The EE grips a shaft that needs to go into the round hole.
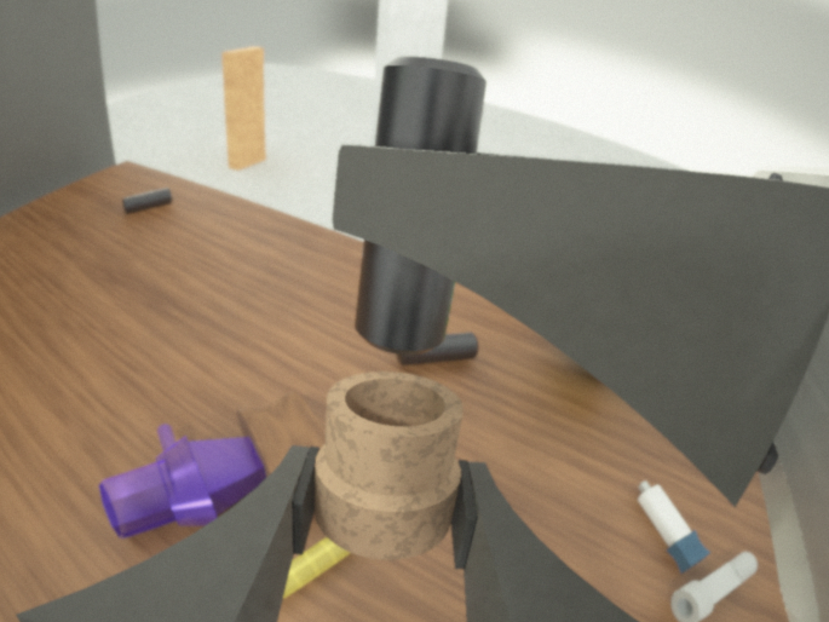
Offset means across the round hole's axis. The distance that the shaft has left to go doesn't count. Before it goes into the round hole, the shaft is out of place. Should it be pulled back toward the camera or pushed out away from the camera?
Pulled back

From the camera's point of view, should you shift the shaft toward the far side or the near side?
The near side

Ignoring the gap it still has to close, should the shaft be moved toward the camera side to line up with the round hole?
Yes

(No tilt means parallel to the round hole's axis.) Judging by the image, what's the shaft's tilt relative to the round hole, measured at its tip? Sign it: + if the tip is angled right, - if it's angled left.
-3°

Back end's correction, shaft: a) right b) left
b

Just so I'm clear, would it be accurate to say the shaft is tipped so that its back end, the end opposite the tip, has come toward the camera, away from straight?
Yes
